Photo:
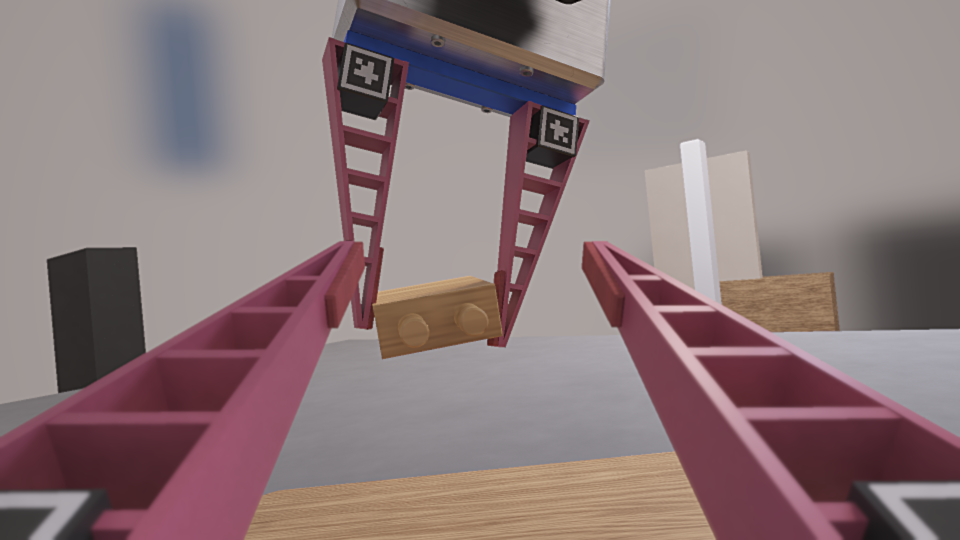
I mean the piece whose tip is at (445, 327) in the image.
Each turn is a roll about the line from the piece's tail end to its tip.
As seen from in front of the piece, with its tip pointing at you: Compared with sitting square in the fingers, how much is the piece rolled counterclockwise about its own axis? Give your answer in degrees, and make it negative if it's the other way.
20
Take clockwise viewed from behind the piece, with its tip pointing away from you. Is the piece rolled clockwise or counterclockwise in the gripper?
Clockwise
